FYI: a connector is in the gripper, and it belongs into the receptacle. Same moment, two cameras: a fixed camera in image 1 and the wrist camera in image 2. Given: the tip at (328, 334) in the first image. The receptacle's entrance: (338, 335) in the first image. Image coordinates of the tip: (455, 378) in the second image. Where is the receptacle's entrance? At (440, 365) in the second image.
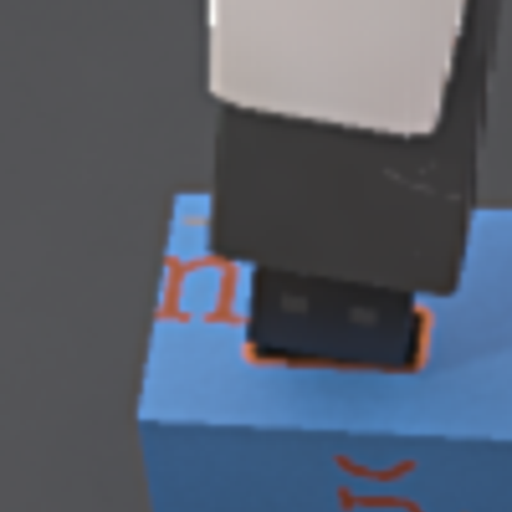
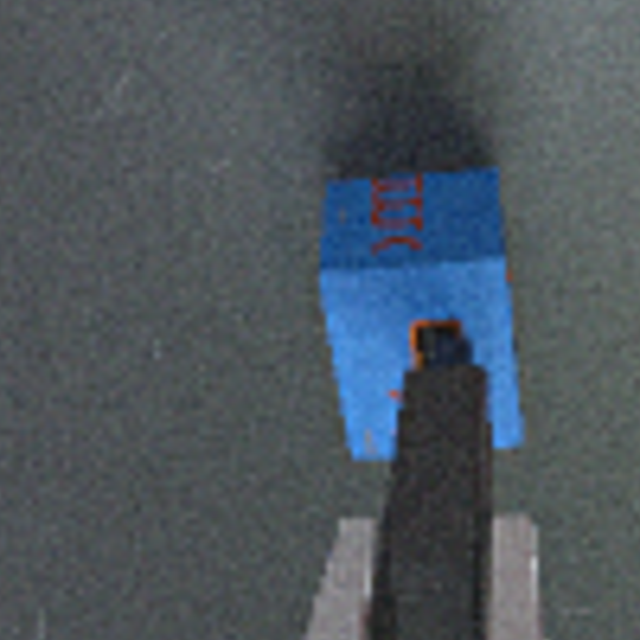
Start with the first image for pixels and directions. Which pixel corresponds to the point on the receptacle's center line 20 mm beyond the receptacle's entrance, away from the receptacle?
(316, 172)
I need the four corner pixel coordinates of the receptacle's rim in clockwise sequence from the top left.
(259, 304), (424, 312), (416, 366), (251, 358)
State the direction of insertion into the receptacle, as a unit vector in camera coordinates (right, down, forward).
[0.04, 0.65, 0.76]
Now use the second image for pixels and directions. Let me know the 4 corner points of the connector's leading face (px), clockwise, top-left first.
(432, 335), (471, 334), (477, 420), (439, 421)
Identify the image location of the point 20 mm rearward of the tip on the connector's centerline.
(447, 476)
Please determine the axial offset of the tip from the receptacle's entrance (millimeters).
2.3
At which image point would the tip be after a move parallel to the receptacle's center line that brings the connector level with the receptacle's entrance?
(454, 366)
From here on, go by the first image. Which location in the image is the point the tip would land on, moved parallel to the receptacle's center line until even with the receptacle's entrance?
(330, 352)
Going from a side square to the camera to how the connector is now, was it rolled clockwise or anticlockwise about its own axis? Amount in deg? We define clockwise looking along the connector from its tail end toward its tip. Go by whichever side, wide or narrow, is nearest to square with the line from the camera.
4° clockwise
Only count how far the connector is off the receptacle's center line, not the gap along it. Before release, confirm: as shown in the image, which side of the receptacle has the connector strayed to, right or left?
Left
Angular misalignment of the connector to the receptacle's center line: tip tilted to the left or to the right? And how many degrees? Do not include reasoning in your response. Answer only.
9° left
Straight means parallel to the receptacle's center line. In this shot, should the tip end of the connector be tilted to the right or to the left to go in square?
It should be tilted to the right.
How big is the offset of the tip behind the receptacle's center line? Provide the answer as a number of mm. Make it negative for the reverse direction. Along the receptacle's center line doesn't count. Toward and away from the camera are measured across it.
-1.5
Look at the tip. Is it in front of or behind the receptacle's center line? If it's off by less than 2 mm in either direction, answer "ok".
ok
